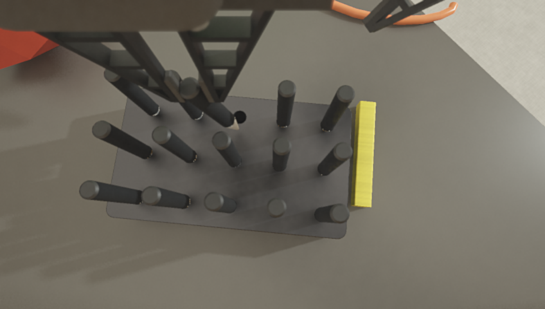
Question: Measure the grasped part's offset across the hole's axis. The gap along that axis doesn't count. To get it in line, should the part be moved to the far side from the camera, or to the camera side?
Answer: To the far side from the camera, 8.7 mm.

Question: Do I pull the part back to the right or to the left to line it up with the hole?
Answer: right

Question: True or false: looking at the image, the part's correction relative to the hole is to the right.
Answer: True

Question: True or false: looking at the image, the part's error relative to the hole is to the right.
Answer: False

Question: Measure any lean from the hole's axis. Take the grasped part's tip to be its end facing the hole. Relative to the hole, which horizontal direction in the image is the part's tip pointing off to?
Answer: Right

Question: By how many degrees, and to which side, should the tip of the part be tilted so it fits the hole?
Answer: 9° to the left
